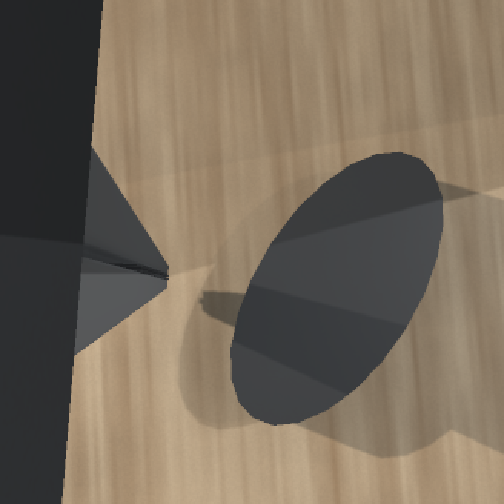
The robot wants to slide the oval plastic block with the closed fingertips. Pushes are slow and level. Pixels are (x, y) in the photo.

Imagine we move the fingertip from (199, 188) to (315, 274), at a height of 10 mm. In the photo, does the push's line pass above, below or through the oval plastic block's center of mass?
Through it

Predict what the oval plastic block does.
It slides along with almost no turn.
